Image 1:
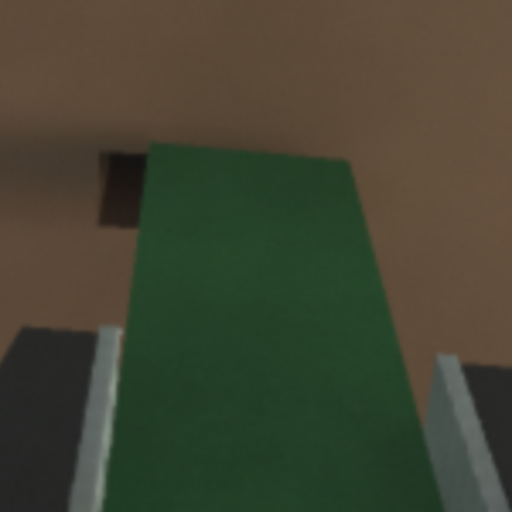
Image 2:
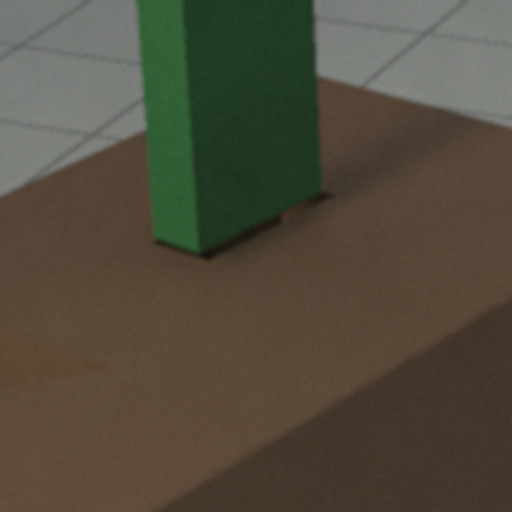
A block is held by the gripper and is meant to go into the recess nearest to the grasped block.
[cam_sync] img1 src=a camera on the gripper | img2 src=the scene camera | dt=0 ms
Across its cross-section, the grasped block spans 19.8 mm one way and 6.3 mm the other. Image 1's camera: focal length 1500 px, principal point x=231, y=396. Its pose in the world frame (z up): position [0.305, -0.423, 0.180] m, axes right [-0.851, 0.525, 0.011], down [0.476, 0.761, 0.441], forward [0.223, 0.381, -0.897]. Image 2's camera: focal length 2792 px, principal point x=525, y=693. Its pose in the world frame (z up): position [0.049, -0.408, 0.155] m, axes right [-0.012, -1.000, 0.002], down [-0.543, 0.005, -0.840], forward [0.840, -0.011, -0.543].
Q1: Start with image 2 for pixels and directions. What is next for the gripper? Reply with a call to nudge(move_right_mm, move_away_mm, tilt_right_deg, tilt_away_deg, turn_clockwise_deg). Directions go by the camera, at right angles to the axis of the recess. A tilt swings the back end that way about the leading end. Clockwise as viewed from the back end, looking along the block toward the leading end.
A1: nudge(0.6, 4.9, 0, 0, -1)
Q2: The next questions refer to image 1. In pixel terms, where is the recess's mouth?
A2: x=203, y=196
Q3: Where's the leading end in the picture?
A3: x=246, y=178
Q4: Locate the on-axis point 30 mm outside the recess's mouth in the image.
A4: x=202, y=311
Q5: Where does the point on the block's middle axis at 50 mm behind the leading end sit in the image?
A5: x=260, y=398
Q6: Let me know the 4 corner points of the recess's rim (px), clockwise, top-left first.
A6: x=99, y=151, x=312, y=165, x=305, y=240, x=96, y=226
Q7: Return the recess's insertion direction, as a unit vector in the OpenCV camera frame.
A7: [-0.01, -0.44, 0.90]
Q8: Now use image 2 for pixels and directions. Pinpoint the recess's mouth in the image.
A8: x=245, y=218
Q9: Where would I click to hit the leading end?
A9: x=239, y=221
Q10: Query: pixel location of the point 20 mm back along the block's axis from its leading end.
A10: x=229, y=40
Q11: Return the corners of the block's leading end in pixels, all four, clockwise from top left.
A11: x=167, y=244, x=279, y=190, x=309, y=199, x=198, y=254
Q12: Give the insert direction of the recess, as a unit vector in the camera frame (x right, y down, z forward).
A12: [0.00, 0.84, 0.54]
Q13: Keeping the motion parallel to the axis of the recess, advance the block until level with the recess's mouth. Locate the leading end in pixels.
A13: x=240, y=236
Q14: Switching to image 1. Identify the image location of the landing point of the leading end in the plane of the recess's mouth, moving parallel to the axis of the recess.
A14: x=246, y=173
